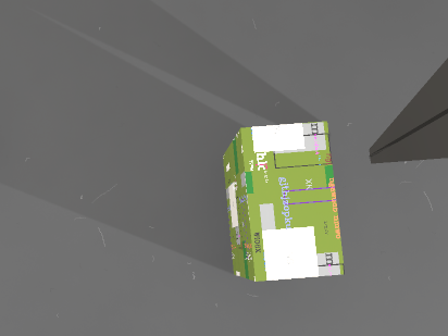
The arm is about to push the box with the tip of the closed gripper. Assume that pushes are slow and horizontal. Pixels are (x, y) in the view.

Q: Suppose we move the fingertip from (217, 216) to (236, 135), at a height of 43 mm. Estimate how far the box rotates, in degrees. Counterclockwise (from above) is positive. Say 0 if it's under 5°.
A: -11
